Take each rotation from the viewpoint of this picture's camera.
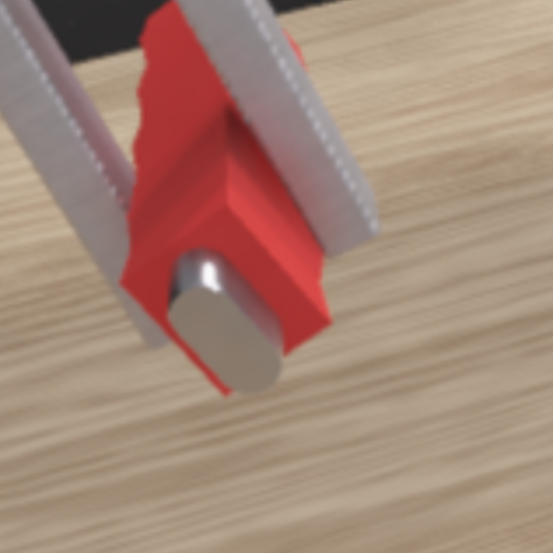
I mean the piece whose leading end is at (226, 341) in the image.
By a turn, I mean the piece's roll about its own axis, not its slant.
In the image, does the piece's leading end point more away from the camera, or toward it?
toward

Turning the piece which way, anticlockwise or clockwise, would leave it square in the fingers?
clockwise
